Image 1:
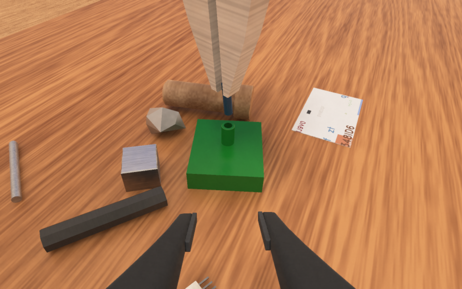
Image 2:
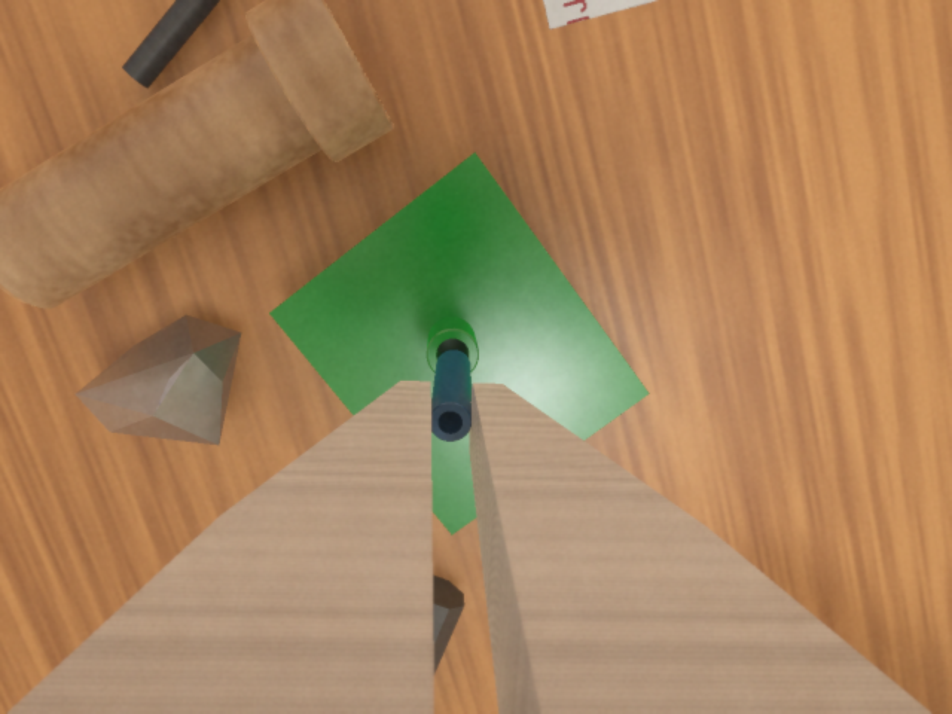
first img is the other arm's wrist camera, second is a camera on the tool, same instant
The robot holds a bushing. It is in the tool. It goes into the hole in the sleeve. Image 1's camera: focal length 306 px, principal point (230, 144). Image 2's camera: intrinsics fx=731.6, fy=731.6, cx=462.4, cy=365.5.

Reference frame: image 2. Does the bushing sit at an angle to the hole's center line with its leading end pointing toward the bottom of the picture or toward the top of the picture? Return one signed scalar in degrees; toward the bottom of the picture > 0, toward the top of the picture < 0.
-6
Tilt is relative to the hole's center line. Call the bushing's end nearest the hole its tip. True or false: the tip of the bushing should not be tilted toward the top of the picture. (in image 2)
True
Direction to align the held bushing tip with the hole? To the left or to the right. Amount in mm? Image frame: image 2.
0.0 mm
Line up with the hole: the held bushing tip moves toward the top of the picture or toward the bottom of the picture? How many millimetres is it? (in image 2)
Down, 0.1 mm
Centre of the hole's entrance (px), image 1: (228, 125)
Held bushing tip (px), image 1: (228, 112)
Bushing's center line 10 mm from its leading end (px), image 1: (227, 102)
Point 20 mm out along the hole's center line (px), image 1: (228, 103)
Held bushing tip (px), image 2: (453, 366)
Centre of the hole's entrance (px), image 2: (452, 354)
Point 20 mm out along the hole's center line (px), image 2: (454, 377)
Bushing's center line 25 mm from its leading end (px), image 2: (450, 419)
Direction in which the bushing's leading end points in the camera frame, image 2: [0.01, -0.31, 0.95]
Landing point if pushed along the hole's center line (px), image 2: (452, 354)
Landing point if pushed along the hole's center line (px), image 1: (228, 125)
